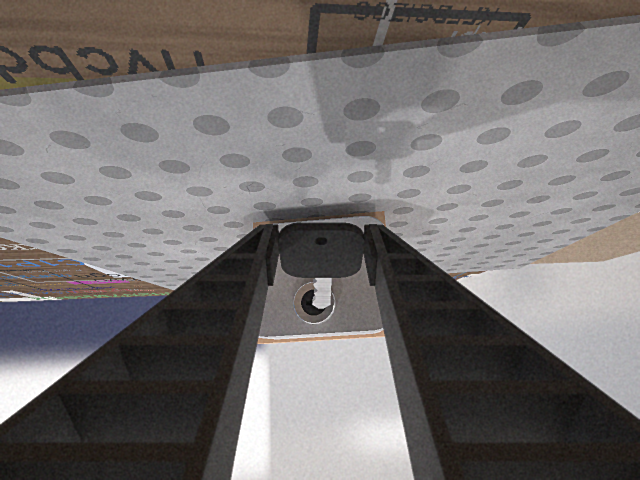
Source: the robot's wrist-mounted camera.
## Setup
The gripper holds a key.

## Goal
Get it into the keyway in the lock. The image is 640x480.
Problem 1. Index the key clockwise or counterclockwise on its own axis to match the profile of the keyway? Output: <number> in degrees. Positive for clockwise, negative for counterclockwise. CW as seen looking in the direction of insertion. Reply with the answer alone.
-2
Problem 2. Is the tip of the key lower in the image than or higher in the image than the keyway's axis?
Lower
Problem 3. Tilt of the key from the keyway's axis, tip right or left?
Left
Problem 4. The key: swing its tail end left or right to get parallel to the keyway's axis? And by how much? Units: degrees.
6° left
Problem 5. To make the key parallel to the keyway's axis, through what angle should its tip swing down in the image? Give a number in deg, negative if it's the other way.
-21
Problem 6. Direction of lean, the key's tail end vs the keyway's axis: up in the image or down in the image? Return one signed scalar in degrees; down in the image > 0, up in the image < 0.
-21
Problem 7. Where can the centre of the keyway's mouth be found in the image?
(313, 302)
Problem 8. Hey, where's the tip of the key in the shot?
(321, 306)
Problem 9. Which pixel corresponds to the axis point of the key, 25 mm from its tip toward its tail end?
(321, 272)
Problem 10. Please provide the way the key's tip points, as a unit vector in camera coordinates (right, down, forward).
[0.00, 0.60, 0.80]
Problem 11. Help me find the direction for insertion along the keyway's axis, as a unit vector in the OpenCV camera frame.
[0.11, 0.27, 0.96]
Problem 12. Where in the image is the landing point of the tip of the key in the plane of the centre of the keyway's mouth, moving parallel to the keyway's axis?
(329, 314)
